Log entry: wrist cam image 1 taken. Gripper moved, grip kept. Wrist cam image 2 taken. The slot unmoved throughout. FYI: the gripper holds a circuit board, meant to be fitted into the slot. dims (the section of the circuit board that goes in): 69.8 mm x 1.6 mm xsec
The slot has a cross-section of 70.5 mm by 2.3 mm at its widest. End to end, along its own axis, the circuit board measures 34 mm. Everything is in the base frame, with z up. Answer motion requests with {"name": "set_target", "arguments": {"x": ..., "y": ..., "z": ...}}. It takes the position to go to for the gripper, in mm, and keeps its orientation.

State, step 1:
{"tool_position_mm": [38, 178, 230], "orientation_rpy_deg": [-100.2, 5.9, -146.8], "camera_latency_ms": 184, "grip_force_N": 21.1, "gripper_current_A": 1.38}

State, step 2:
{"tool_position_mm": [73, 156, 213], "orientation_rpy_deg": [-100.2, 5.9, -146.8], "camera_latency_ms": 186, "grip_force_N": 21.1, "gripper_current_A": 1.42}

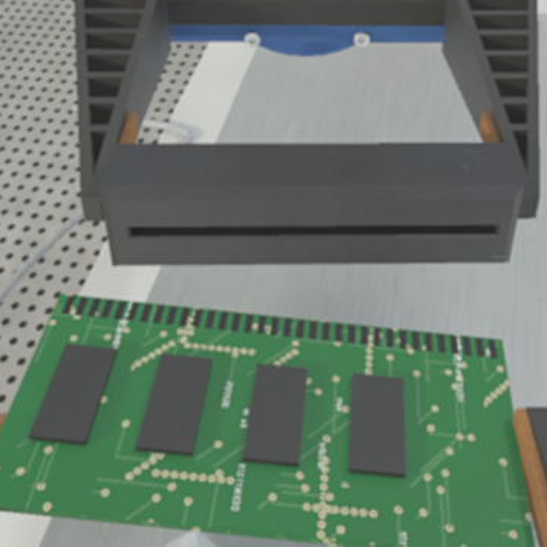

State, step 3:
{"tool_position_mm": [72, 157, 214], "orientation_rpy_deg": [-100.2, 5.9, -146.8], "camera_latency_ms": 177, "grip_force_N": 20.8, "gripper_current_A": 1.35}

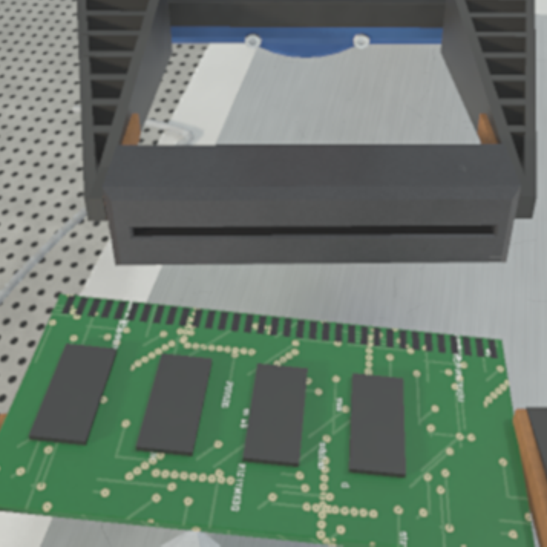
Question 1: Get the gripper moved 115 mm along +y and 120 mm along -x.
{"name": "set_target", "arguments": {"x": -48, "y": 272, "z": 214}}
